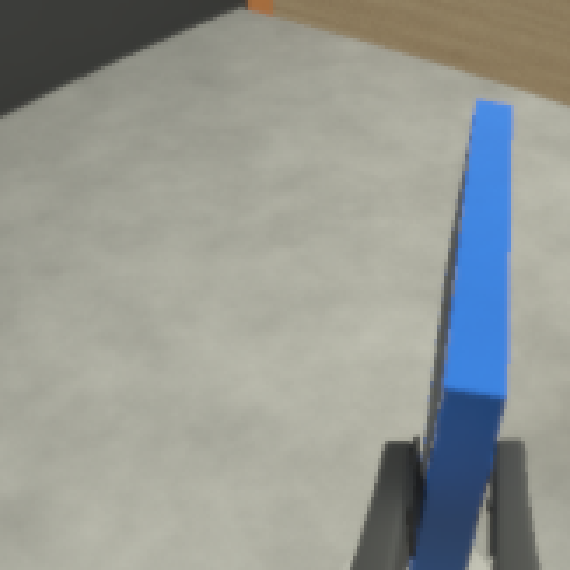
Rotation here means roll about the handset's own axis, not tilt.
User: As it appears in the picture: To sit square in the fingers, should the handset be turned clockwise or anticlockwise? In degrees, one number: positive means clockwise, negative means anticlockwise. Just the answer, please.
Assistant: -11.3
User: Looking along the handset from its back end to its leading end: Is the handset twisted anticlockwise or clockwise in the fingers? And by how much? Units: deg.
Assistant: 11.3° clockwise
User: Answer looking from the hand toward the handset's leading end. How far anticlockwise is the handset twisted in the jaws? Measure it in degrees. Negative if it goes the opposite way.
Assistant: -11.3
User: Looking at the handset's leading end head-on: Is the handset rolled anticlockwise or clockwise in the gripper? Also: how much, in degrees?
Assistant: 11.3° anticlockwise
